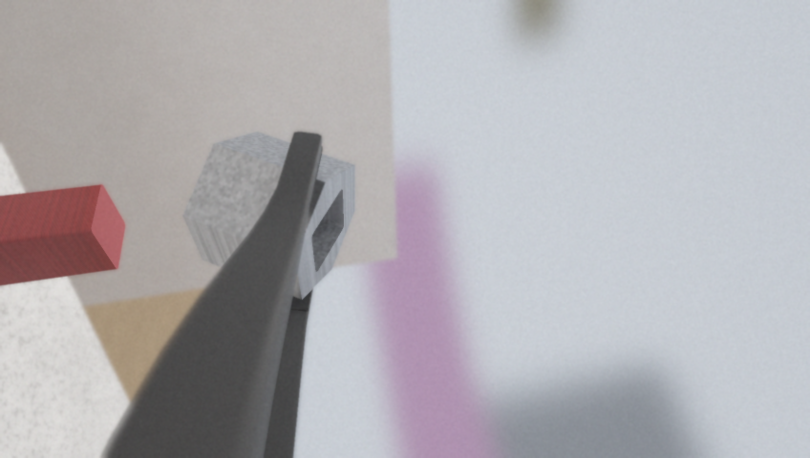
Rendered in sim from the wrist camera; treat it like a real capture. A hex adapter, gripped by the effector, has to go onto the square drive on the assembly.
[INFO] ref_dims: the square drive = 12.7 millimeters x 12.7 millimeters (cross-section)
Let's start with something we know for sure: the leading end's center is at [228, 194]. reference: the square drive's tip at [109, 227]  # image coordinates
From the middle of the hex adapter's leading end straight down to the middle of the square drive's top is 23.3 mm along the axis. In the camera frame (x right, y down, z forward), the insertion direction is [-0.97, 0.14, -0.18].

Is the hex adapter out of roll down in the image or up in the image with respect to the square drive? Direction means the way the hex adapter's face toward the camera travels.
down
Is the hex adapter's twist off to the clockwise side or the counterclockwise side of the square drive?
counterclockwise
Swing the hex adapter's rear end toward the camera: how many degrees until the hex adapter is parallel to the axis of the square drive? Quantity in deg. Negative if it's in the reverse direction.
-23.5
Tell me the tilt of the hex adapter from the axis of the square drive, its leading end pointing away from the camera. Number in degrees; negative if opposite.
+23.5
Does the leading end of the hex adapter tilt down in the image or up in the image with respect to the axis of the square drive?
up
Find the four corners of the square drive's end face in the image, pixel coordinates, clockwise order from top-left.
[101, 181], [126, 224], [118, 271], [90, 230]
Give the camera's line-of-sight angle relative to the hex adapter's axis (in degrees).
61.2 degrees
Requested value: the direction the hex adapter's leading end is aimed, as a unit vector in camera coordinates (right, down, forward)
[-0.93, -0.33, 0.16]
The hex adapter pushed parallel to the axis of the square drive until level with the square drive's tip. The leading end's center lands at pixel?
[106, 209]
